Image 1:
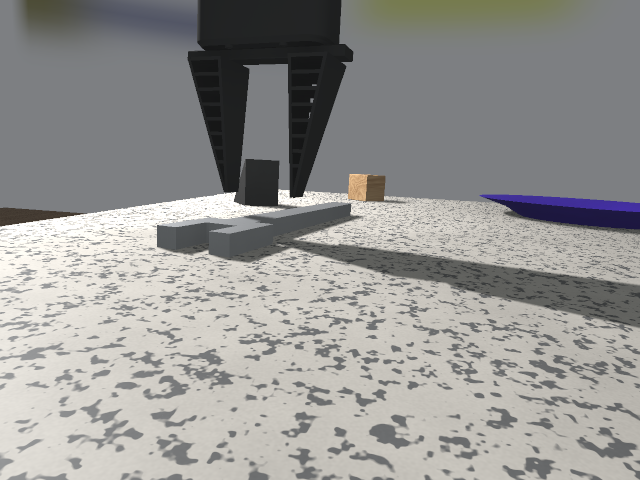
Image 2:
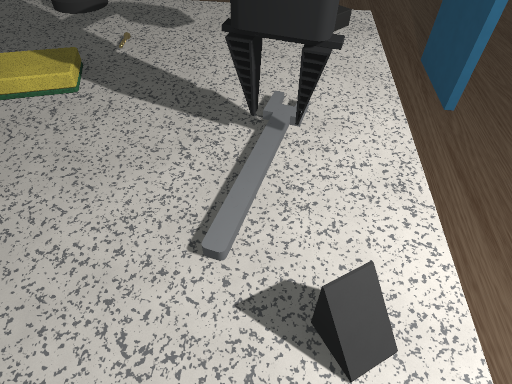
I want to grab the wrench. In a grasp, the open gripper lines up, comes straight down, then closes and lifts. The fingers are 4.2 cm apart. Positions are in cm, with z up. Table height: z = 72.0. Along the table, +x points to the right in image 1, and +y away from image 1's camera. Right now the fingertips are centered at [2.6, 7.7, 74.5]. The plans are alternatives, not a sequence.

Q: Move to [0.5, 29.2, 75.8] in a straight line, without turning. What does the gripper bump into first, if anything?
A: The wedge

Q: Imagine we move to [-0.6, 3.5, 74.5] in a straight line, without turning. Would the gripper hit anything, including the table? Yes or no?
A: No

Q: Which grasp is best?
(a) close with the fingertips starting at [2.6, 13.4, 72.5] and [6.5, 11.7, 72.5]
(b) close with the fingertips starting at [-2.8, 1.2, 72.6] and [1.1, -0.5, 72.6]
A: (a)

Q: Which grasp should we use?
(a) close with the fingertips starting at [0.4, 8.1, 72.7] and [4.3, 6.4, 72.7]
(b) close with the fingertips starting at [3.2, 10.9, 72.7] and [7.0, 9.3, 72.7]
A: (a)

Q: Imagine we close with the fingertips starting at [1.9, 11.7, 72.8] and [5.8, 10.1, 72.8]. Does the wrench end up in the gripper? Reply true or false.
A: true

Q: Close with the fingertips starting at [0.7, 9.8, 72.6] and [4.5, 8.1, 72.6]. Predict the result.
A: It's held firmly, and lifts cleanly.

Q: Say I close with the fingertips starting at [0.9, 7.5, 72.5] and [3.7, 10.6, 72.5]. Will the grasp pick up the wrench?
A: No

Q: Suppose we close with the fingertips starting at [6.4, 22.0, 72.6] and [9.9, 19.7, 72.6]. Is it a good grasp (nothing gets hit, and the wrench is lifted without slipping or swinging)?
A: No

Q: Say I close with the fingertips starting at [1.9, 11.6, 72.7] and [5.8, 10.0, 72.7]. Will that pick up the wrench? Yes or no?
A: Yes

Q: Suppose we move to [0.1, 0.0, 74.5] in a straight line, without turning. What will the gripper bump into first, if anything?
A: Nothing

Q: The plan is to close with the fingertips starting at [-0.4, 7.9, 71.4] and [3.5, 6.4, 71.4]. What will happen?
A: A finger hits the table on the way in.

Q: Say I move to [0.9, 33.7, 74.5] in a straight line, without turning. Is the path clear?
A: No

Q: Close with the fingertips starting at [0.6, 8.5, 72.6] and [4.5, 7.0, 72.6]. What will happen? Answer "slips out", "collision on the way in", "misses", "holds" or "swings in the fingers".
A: holds
